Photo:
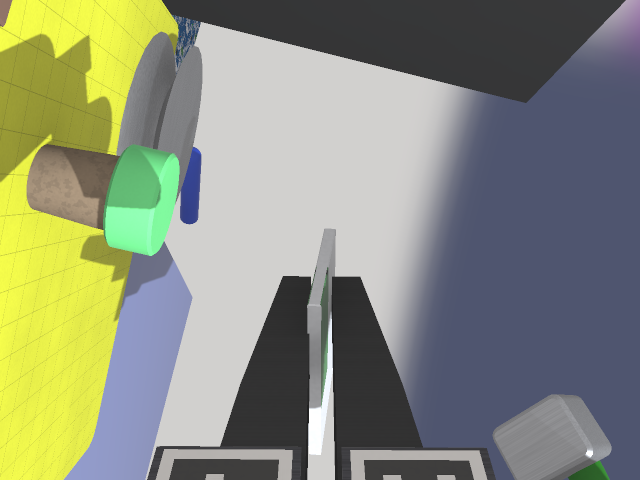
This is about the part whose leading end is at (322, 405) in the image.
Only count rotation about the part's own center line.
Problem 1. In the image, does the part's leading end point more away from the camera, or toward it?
Away
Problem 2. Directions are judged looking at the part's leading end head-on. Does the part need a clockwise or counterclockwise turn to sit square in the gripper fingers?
Clockwise
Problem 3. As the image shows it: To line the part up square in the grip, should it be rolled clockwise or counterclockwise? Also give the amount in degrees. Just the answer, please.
6° counterclockwise
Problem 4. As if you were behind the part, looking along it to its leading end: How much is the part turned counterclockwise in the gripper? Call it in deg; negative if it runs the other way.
-6
